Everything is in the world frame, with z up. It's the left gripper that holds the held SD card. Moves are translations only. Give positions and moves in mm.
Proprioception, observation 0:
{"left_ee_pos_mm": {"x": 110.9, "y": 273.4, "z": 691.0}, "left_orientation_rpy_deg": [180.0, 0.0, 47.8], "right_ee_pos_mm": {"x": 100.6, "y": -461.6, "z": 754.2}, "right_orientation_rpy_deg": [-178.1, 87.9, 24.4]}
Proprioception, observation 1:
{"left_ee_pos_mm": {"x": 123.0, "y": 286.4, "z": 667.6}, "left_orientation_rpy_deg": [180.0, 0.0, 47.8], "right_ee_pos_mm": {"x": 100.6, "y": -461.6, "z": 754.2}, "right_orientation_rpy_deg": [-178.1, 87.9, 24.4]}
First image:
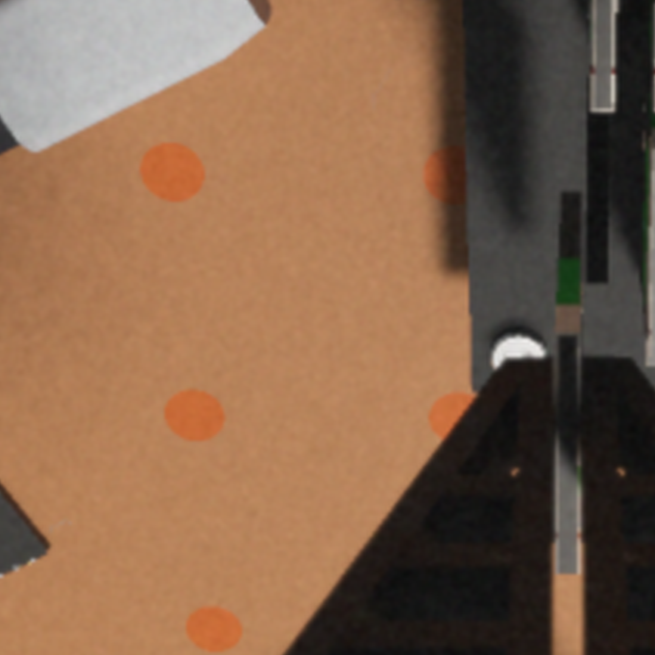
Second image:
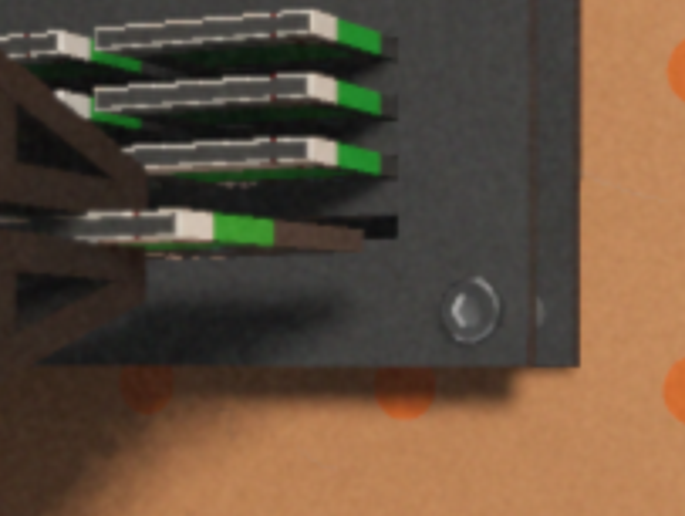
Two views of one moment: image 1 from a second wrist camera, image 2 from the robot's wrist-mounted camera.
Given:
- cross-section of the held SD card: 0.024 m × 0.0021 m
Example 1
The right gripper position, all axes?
{"x": 100.6, "y": -461.6, "z": 754.2}
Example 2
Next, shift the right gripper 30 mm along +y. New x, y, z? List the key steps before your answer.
Now at {"x": 100.6, "y": -461.6, "z": 754.2}
Move by {"x": 0.0, "y": 30.0, "z": 0.0}
x: 100.6 + 0.0 = 100.6
y: -461.6 + 30.0 = -431.6
z: 754.2 + 0.0 = 754.2
Answer: {"x": 100.6, "y": -431.6, "z": 754.2}
